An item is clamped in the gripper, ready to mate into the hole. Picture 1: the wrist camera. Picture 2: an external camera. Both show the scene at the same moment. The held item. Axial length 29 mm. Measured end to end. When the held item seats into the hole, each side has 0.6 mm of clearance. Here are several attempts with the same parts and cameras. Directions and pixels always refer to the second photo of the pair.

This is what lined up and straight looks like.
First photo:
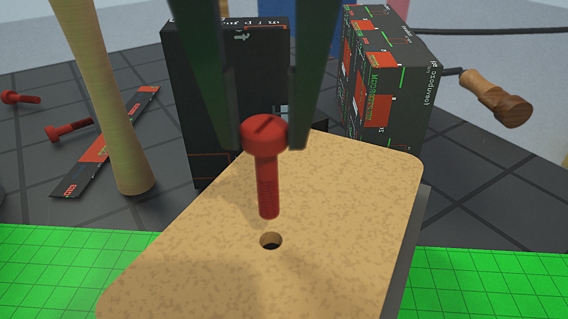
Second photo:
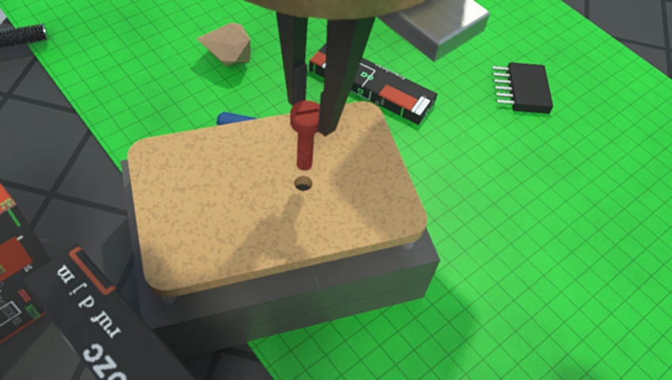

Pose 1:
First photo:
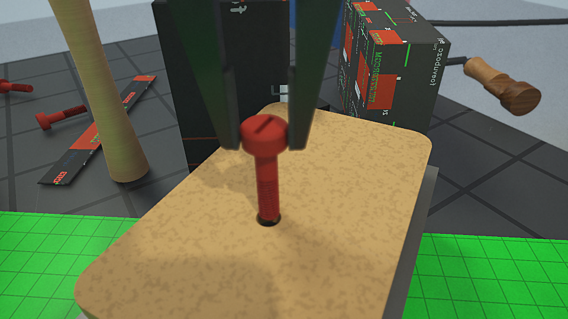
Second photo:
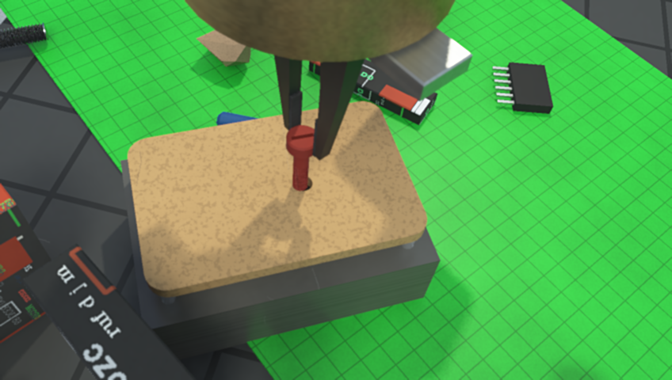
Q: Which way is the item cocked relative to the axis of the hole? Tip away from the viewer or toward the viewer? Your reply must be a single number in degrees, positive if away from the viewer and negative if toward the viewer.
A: 0

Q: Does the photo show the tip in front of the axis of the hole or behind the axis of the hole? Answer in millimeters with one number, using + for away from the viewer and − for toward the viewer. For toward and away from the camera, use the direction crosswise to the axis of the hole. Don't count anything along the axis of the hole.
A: -1.0

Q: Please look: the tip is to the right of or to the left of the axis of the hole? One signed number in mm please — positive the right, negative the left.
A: -1.3

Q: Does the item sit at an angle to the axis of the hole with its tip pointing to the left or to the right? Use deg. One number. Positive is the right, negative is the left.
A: 0
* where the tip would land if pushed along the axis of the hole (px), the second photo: (299, 185)

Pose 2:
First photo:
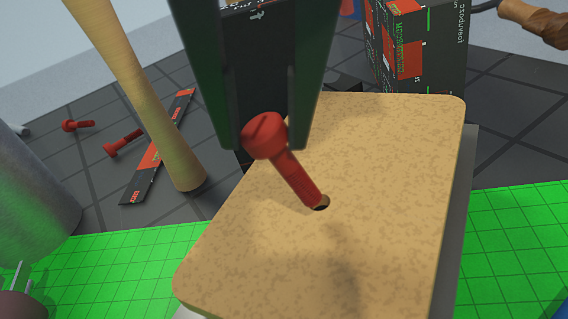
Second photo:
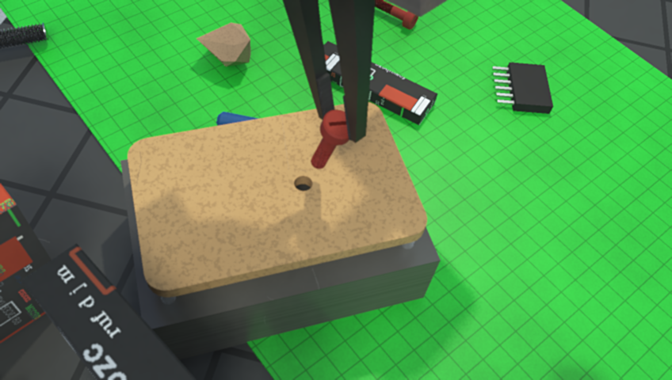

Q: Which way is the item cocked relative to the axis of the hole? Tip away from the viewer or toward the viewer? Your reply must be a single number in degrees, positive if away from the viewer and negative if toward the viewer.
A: 8

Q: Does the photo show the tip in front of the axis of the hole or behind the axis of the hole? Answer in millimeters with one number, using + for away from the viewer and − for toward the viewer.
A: 4.1

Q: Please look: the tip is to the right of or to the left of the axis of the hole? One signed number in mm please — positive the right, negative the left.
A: 5.0

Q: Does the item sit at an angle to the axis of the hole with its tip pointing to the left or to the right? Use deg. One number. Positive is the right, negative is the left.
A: -12
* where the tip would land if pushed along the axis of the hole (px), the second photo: (316, 175)

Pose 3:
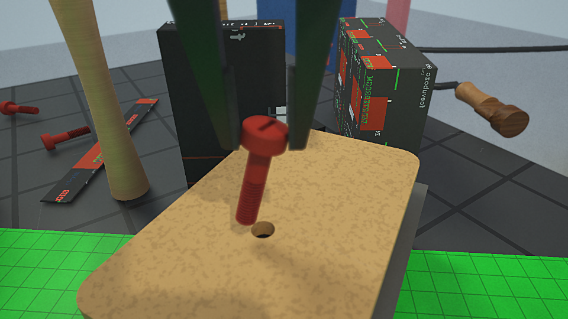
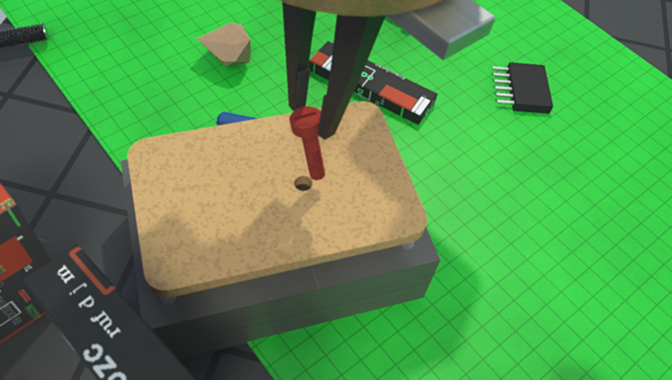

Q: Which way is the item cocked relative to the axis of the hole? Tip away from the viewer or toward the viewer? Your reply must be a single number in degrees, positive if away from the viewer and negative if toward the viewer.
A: -8

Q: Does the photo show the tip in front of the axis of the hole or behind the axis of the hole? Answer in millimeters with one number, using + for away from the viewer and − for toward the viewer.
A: -0.7

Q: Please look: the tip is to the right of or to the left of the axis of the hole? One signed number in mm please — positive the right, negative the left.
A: 5.2

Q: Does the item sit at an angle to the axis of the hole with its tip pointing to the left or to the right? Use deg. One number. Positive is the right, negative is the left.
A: 12
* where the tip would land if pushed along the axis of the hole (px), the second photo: (316, 185)

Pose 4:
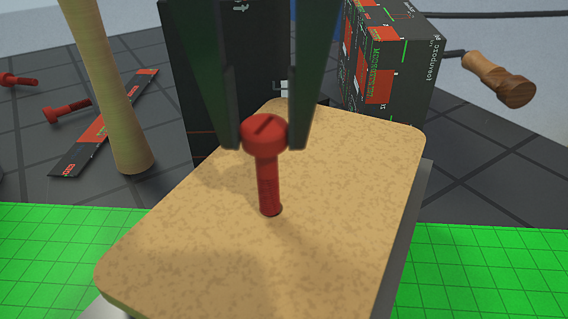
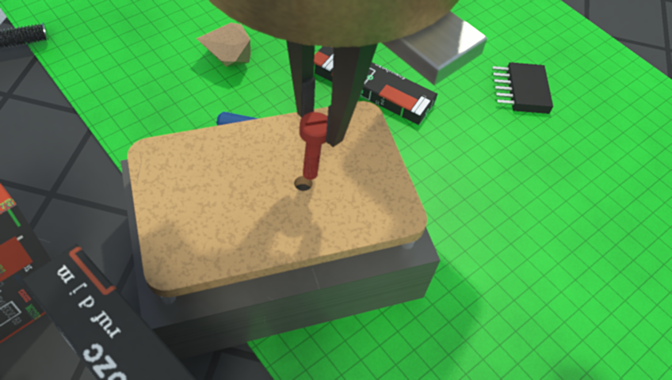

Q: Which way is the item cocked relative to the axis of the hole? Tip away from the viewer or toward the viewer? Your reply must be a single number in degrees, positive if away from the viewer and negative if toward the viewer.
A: -2

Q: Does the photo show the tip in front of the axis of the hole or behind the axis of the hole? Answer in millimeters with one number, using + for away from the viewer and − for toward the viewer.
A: 2.2

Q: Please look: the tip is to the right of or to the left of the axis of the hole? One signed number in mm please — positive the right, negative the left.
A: 2.3

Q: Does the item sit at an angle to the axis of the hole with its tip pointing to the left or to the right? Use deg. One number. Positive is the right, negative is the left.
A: -2
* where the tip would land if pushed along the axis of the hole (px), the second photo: (309, 179)
